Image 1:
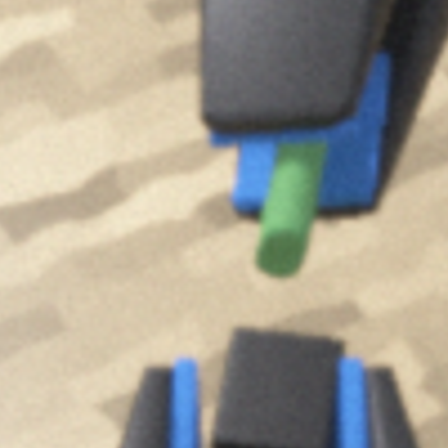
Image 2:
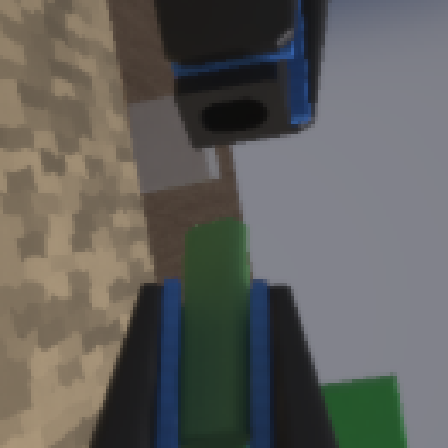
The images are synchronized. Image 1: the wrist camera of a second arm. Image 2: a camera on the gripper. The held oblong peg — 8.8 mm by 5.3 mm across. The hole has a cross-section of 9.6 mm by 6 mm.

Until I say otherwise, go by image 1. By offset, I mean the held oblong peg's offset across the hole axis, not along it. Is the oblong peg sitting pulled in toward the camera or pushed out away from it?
Pushed out away from the camera, 3 mm.

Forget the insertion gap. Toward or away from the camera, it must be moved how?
Toward the camera

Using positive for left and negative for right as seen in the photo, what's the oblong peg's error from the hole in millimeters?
+3 mm

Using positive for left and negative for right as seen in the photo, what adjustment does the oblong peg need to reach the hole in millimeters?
-3 mm

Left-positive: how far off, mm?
3 mm
